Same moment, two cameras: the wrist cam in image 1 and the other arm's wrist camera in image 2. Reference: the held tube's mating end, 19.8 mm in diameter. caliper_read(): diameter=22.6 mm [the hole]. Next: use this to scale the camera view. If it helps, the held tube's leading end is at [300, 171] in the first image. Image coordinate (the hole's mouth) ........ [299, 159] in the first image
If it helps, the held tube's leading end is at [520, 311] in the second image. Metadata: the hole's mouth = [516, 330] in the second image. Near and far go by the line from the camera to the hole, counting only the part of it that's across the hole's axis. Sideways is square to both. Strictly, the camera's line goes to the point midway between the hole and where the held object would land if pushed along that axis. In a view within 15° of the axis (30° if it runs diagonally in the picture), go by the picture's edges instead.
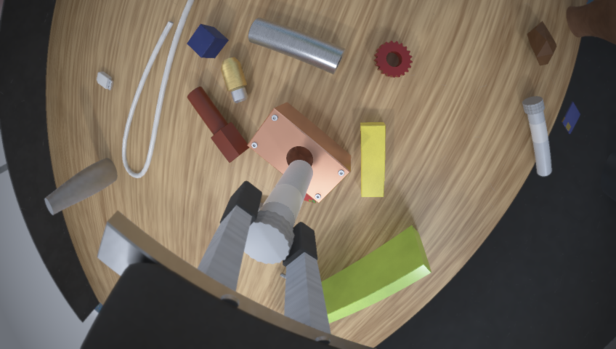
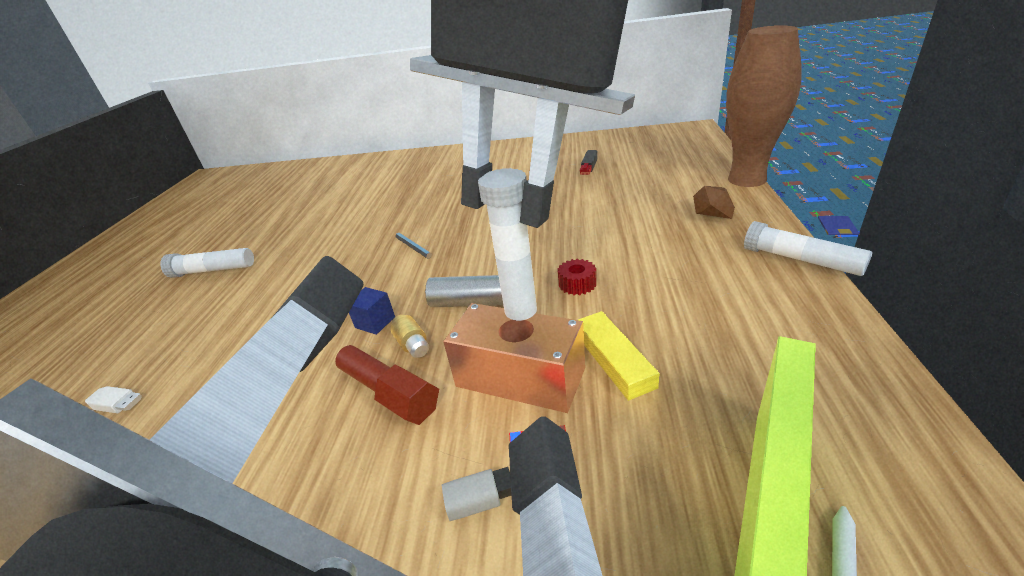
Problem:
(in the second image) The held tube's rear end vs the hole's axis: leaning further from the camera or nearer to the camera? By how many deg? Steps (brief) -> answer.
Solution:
Tip at [520, 311]
50 mm back along its center line: [510, 240]
If it were straight, that would be at [510, 240]
The difference has a component of 0.0 px further from the camera
At about 0.9 px/mm, that's 0.0 / 0.9 = 0.0 mm
Its rear end leans asin(0.0 / 50) = 0° that way
Final answer: 0°
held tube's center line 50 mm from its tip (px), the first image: [283, 204]
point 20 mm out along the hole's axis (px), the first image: [294, 168]
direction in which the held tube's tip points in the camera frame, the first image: [0.17, -0.39, 0.91]
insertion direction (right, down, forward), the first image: [0.17, -0.39, 0.90]
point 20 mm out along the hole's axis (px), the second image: [512, 305]
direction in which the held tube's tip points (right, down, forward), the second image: [0.12, 0.81, 0.58]
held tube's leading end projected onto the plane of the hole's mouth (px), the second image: [523, 332]
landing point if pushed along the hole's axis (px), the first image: [304, 163]
